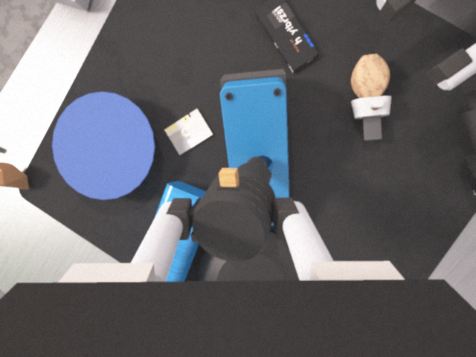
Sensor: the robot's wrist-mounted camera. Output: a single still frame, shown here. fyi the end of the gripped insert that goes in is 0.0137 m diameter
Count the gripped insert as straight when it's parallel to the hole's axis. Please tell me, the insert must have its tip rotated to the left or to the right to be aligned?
To the left.

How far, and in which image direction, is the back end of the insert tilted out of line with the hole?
9.9° to the left

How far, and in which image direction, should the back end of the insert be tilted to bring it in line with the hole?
9.9° to the right

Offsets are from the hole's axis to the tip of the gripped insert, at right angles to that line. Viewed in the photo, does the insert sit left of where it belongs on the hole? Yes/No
Yes

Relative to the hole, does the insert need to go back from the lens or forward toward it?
Back from the lens, 3.5 mm.

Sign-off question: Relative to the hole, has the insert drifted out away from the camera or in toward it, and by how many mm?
In toward the camera, 3.5 mm
